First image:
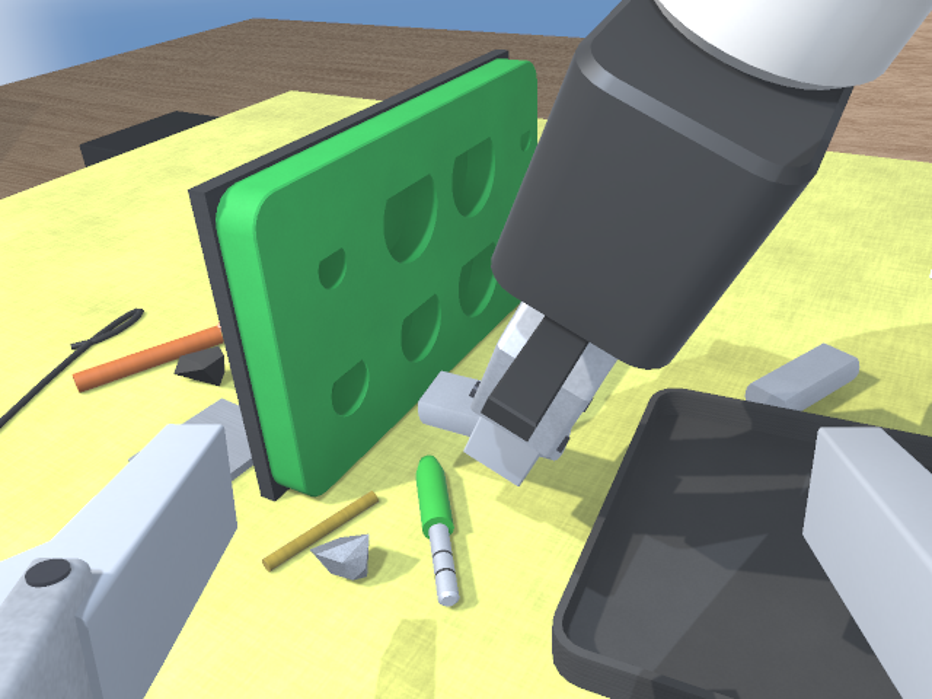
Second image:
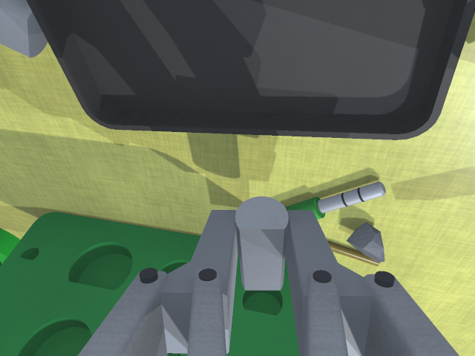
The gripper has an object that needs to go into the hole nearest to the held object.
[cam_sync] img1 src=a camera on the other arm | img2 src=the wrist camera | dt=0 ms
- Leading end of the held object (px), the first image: [432, 397]
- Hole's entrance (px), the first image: [350, 387]
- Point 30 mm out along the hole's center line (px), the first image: [423, 409]
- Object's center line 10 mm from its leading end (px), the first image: [459, 404]
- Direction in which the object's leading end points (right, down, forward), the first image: [-0.87, -0.20, 0.45]
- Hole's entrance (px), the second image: [262, 299]
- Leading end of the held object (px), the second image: [262, 279]
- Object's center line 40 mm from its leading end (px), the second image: [261, 225]
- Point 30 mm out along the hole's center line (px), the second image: [263, 270]
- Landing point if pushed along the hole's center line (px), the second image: [261, 312]
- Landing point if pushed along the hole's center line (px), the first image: [347, 372]

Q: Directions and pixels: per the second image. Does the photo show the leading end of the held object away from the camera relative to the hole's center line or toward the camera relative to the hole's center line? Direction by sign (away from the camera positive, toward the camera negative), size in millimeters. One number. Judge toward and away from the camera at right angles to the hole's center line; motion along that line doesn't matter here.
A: -7

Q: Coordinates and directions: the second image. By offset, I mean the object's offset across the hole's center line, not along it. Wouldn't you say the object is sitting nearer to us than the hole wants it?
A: Yes

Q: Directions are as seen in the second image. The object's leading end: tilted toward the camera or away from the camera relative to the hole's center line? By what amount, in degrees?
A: Away, 1 degree

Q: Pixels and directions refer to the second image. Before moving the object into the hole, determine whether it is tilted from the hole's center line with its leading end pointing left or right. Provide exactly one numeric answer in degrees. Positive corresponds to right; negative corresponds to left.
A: 1

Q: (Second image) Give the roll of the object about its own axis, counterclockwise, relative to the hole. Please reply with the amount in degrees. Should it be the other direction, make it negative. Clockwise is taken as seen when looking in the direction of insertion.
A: 10

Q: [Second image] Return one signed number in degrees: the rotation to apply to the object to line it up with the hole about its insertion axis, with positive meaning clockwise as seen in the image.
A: 10

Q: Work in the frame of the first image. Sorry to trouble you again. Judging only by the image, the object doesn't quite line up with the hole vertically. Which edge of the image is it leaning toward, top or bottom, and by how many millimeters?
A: Top, 5 mm

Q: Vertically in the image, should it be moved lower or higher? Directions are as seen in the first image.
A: Lower
